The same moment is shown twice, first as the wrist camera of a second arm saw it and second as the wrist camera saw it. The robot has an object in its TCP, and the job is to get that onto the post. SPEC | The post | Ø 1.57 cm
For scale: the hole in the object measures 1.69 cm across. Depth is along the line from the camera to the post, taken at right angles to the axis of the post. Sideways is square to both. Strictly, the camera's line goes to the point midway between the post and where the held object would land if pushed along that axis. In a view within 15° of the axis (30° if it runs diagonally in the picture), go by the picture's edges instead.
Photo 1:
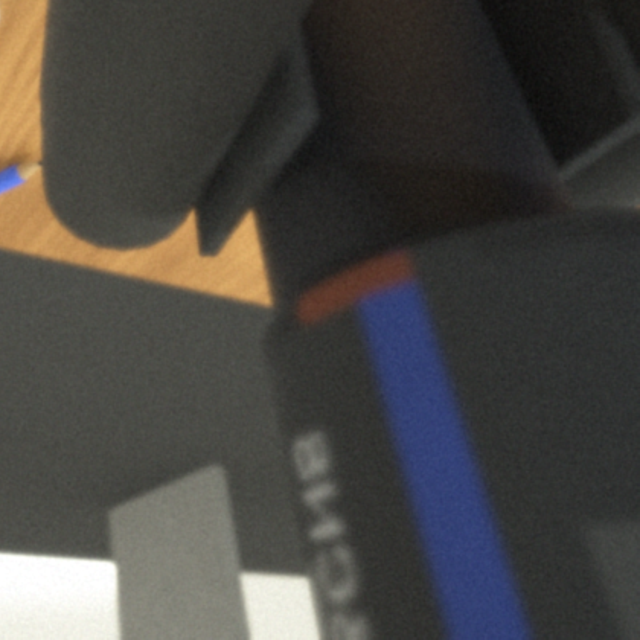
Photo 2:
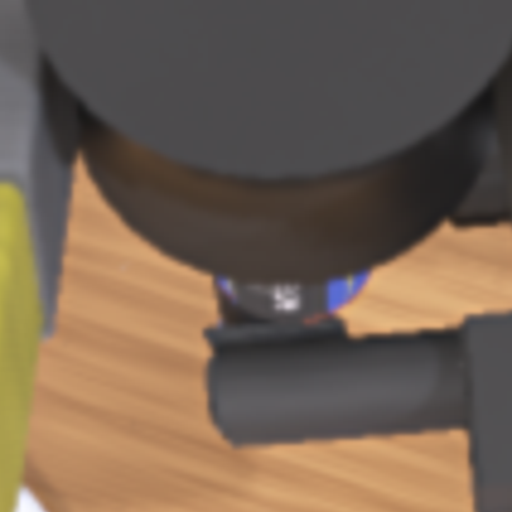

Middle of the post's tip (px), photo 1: [420, 293]
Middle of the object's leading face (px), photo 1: [470, 313]
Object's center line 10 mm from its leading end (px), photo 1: [542, 516]
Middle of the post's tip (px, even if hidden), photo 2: [271, 246]
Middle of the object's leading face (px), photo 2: [292, 242]
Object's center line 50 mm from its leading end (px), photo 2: [284, 73]
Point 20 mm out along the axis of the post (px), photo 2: [266, 190]
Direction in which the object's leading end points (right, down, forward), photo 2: [0.05, 0.43, 0.90]
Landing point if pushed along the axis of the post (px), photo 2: [293, 248]
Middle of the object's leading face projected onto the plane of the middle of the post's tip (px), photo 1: [455, 271]
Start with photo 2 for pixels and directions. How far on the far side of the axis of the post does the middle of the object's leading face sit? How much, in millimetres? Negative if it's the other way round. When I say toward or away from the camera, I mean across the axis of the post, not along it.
-0.4
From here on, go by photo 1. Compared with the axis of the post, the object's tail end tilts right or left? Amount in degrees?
0 degrees
